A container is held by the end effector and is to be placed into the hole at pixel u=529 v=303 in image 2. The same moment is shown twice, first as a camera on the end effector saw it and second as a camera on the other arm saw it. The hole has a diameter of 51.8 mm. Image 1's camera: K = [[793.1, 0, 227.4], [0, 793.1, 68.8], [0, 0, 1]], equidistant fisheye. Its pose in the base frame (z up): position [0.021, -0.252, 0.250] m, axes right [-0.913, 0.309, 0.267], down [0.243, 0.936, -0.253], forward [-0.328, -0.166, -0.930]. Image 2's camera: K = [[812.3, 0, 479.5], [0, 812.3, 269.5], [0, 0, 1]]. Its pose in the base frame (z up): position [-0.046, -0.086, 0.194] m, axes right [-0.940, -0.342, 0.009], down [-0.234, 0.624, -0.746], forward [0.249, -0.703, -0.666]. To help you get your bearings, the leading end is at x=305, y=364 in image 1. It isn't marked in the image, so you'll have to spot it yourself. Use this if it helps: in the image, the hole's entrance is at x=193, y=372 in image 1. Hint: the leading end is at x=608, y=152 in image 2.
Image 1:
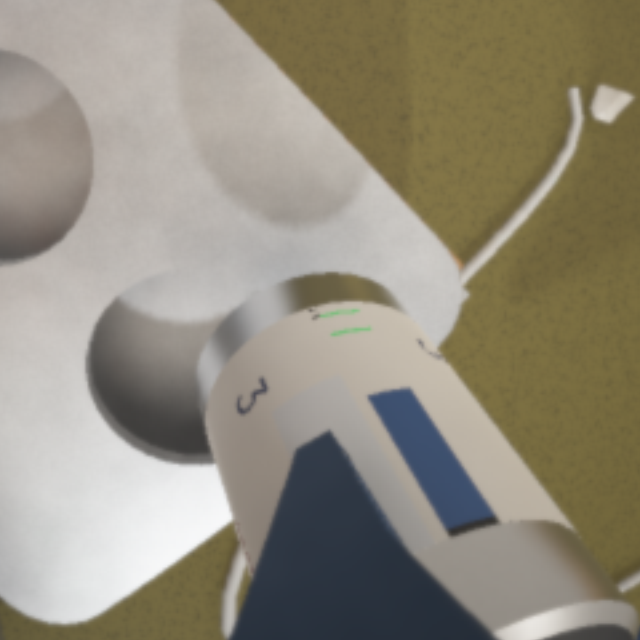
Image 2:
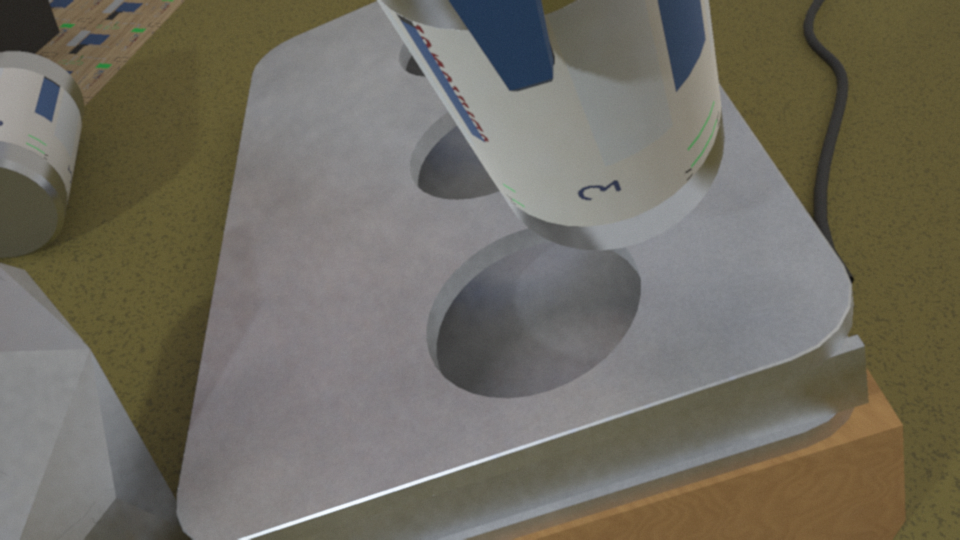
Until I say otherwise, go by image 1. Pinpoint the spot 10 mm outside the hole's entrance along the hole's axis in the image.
x=191, y=388
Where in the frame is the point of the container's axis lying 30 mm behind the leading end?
x=359, y=469
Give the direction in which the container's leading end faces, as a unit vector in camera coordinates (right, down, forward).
[-0.21, -0.27, 0.94]
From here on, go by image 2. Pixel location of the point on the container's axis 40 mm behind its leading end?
x=558, y=15
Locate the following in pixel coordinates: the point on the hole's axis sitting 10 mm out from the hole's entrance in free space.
x=515, y=275
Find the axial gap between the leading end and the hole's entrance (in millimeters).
36 mm
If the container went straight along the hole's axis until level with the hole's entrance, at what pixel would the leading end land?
x=649, y=275
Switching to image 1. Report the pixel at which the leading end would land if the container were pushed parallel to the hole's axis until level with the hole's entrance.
x=291, y=309
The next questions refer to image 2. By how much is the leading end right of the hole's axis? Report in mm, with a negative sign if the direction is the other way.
27
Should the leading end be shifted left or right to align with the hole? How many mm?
Left, 27 mm
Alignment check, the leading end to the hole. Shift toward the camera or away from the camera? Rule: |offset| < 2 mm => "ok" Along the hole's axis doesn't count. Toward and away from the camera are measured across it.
Away
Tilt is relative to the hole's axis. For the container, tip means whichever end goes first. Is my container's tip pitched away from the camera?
Yes.
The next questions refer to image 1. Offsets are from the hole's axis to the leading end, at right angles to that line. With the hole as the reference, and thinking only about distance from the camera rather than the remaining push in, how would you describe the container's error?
Closer to the camera than the target
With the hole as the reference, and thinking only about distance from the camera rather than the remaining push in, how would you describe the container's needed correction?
Further from the camera
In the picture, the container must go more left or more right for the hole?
More left
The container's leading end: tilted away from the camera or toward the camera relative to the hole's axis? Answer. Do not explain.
Toward
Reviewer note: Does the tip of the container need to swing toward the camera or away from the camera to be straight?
The tip needs to swing 17° away from the camera.
